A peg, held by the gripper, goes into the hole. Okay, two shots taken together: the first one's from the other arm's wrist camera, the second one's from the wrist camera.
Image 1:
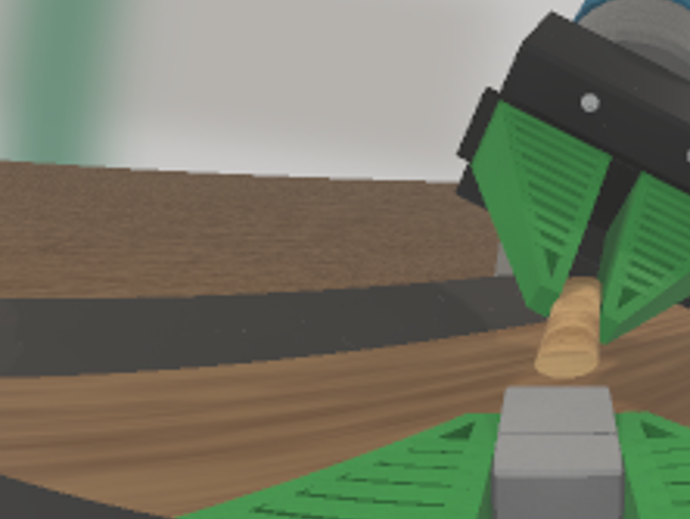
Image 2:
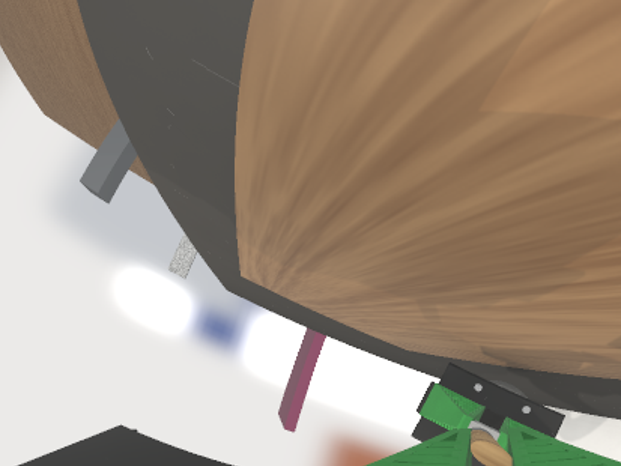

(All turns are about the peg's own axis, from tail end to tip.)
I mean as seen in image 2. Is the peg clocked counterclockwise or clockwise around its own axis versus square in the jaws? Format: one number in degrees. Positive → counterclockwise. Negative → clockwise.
-32

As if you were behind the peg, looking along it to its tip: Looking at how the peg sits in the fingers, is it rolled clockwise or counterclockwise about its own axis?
clockwise

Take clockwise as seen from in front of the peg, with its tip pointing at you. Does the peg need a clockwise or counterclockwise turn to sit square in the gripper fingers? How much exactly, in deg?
32 degrees clockwise

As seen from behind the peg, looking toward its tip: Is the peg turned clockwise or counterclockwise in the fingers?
clockwise
